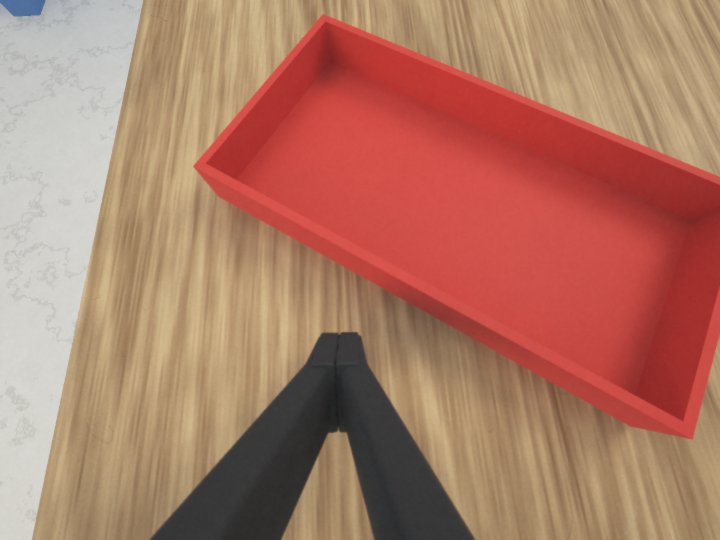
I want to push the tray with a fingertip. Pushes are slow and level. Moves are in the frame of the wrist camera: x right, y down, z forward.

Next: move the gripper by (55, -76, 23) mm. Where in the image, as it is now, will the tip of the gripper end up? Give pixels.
(457, 190)

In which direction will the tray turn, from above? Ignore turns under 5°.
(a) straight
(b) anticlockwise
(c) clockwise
a
